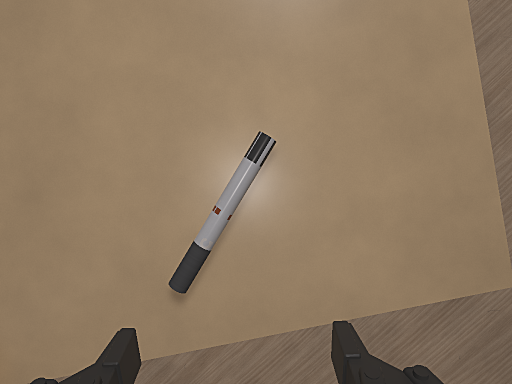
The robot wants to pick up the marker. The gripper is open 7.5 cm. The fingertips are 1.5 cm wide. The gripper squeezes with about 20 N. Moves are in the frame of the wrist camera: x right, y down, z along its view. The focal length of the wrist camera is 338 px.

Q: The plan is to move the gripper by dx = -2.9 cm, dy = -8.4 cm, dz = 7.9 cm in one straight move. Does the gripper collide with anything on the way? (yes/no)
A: no

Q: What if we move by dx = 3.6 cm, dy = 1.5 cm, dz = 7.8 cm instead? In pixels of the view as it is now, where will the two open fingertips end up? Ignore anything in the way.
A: [240, 312] and [361, 308]
